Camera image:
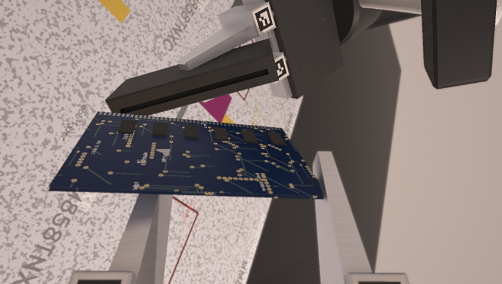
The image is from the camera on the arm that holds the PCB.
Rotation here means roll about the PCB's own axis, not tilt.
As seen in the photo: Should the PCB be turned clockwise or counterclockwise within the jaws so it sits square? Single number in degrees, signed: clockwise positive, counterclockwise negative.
-9.2
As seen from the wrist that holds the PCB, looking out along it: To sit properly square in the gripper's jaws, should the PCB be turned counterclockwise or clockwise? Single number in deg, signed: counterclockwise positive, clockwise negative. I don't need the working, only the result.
9.2
